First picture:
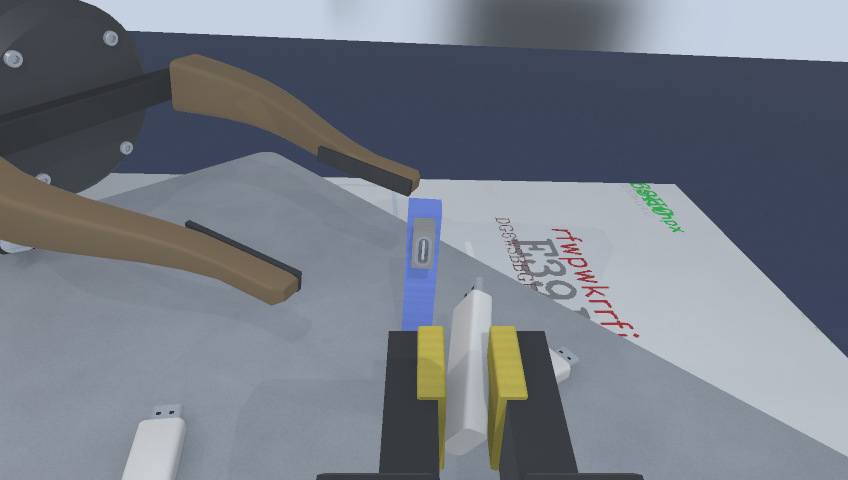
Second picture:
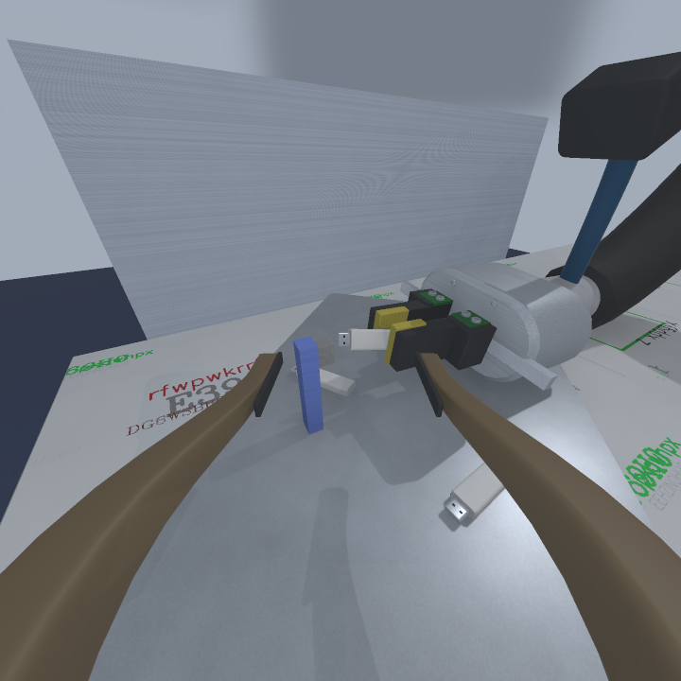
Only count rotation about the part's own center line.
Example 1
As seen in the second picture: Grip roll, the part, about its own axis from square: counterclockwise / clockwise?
counterclockwise

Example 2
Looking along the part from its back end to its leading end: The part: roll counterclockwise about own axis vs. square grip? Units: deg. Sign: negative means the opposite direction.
-29
